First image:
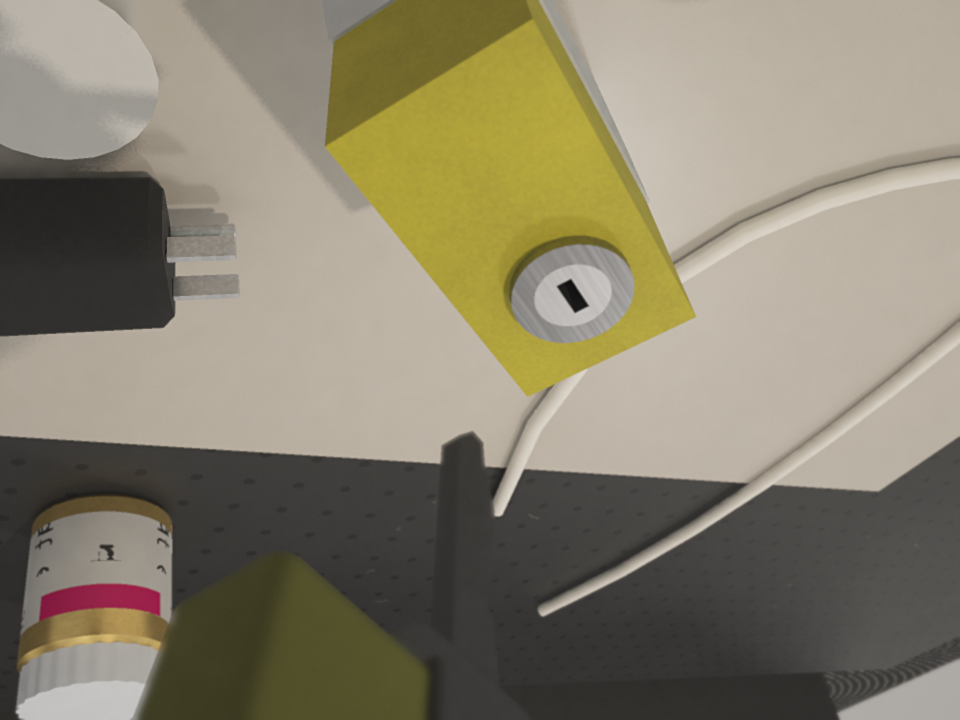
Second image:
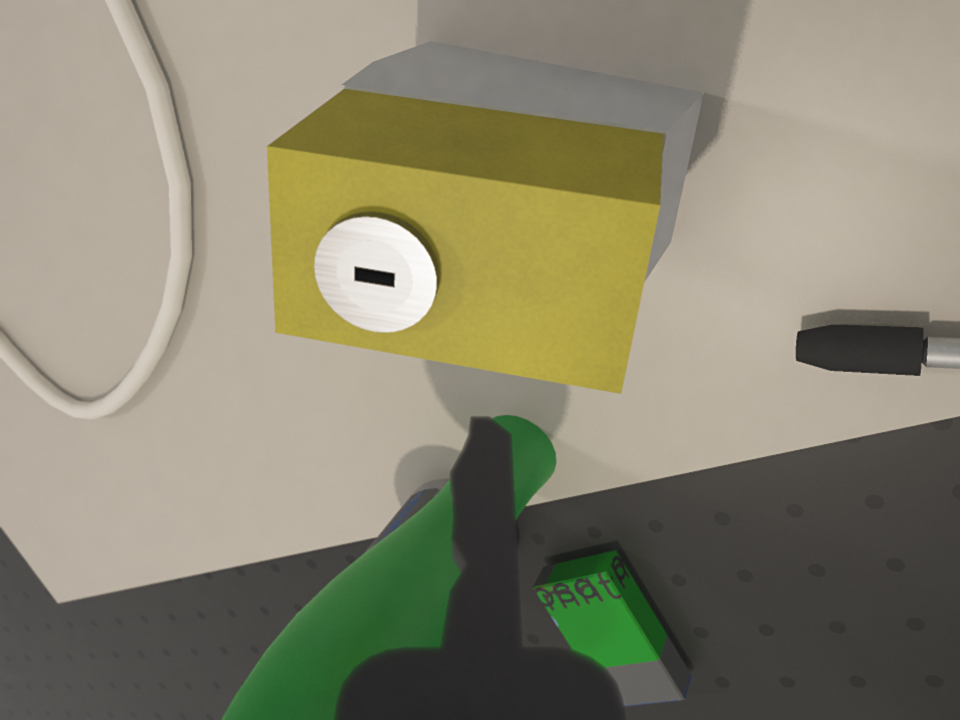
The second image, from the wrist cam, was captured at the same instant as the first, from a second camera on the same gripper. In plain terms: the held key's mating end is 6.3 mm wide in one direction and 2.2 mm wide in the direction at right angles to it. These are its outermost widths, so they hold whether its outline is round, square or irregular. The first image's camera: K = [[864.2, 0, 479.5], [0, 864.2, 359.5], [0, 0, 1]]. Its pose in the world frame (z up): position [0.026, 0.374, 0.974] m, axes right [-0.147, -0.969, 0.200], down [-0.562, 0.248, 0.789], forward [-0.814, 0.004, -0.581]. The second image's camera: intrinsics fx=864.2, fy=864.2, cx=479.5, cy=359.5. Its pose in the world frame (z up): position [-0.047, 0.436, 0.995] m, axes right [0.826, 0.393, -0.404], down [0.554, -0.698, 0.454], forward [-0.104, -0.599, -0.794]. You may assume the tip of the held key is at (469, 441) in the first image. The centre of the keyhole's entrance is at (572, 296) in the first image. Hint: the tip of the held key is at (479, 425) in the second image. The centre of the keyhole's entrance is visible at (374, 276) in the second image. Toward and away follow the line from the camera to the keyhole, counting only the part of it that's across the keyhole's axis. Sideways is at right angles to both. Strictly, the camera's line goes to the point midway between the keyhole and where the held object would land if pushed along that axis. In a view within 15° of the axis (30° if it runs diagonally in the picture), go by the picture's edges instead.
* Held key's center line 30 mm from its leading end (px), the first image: (465, 687)
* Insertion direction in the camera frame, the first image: [-0.09, -0.67, 0.74]
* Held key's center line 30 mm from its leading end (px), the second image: (479, 669)
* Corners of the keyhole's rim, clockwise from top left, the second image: (354, 265), (395, 272), (395, 287), (353, 281)
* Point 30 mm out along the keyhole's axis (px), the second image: (304, 377)
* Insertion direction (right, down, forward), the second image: [0.19, -0.50, 0.84]
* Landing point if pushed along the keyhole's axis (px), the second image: (538, 251)
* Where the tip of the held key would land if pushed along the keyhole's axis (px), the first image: (443, 209)
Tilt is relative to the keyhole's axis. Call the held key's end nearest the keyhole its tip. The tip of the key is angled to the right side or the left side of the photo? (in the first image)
It is angled to the right side.
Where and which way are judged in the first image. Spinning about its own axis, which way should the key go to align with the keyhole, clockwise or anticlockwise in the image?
It should go clockwise.
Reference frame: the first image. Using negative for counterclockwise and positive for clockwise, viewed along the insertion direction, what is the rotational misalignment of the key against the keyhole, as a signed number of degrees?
-5°
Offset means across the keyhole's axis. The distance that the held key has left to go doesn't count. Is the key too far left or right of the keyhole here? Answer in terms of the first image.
left
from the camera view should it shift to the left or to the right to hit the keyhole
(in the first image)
to the right
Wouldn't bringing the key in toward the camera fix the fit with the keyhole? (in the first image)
No
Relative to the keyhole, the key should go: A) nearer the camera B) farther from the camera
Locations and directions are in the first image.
B
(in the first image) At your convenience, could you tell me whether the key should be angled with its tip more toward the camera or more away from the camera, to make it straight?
Toward
